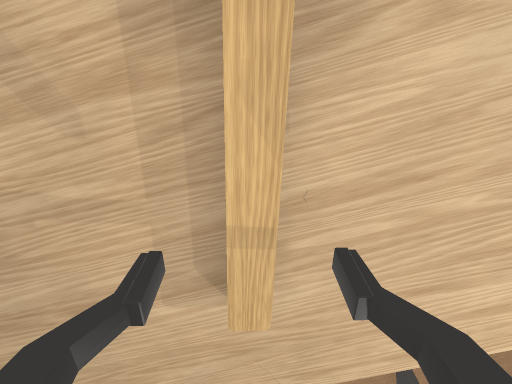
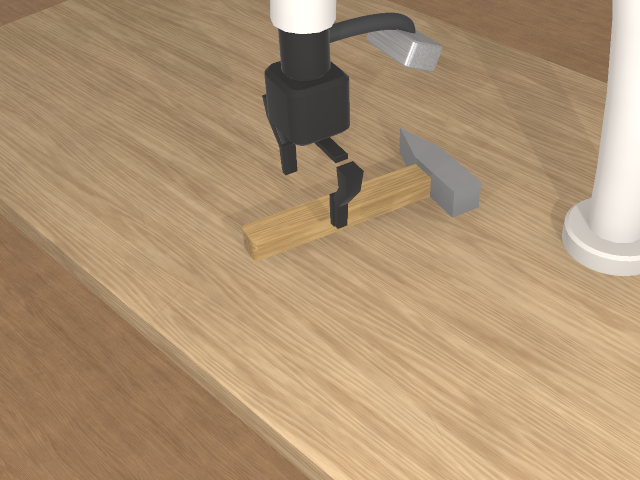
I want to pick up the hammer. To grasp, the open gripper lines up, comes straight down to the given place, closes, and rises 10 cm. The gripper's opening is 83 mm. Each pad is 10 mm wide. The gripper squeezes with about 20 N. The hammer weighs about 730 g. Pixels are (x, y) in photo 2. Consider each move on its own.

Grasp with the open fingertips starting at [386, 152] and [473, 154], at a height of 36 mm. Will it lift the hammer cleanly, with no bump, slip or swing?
No

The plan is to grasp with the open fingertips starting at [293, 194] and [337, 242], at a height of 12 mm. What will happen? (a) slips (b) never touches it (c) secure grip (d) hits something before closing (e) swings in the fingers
e
